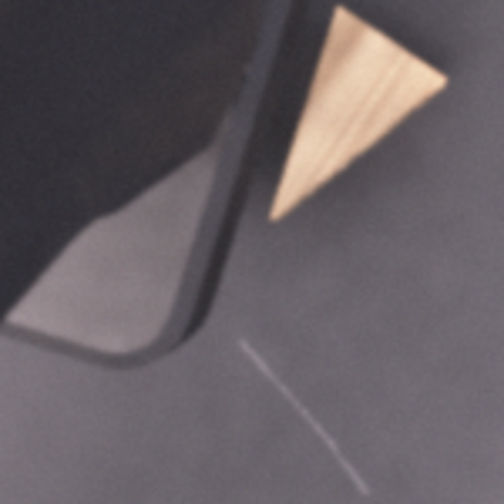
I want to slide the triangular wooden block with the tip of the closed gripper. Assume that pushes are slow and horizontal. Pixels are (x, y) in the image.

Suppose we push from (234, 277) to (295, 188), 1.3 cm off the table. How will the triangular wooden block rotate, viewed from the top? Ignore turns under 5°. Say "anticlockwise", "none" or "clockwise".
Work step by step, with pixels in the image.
In the image, it goes mostly up.
The center of mass is at (353, 104).
The push's line passes through the center of mass.
Pushing up, through the center of mass, slides it with almost no turn.
Answer: none
